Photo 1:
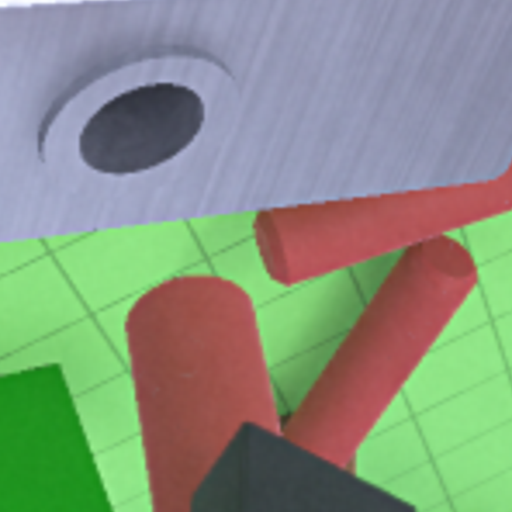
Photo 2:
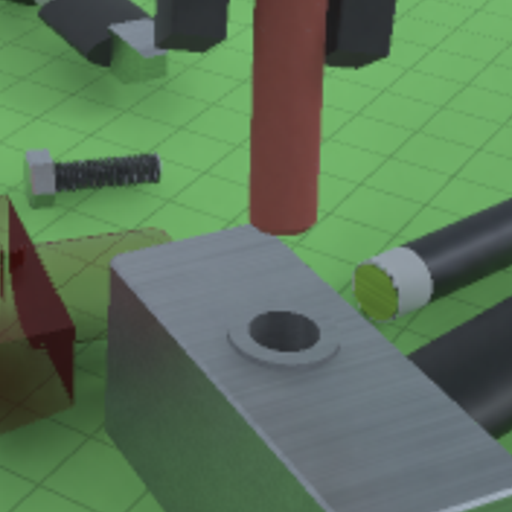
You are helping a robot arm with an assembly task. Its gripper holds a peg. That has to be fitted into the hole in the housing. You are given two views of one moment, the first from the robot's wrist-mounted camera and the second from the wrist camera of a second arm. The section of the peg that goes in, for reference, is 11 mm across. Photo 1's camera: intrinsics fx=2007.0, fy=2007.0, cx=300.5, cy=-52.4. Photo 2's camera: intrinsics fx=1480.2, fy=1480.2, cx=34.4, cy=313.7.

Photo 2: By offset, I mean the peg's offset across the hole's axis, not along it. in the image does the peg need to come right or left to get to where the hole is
right

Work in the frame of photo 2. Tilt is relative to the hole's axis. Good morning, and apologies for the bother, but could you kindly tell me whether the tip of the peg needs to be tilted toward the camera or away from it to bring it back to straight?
Away

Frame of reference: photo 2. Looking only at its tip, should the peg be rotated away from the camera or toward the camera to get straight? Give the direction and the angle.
Away from the camera, 13°

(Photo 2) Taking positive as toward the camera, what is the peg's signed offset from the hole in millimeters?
-1.2 mm

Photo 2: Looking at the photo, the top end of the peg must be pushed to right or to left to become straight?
right

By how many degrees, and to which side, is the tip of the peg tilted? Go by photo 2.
4° to the right

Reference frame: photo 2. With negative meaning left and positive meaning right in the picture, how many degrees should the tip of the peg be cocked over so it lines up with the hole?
-4°
